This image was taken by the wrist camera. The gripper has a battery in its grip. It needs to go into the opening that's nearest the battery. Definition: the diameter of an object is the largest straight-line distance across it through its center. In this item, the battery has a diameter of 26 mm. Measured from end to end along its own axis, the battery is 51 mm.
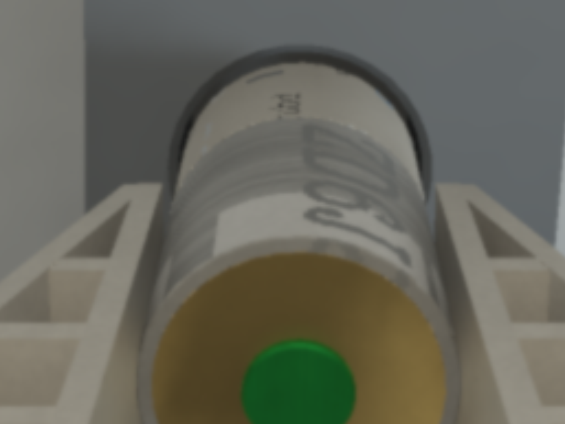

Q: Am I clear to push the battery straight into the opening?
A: Yes. It's lined up and straight, so push it straight in.
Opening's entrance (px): (300, 172)
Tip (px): (299, 174)
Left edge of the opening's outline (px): (177, 172)
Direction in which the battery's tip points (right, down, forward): [0.00, -0.28, 0.96]
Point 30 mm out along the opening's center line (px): (300, 283)
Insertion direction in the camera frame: [0.00, -0.28, 0.96]
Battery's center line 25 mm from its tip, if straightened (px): (299, 264)
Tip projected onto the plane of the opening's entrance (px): (299, 173)
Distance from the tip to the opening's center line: 0.2 mm
